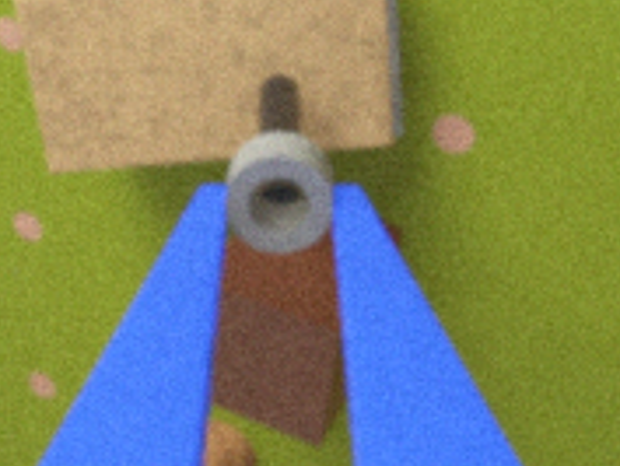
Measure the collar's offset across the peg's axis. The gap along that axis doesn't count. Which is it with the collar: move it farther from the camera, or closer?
Move it farther from the camera, 7 mm.
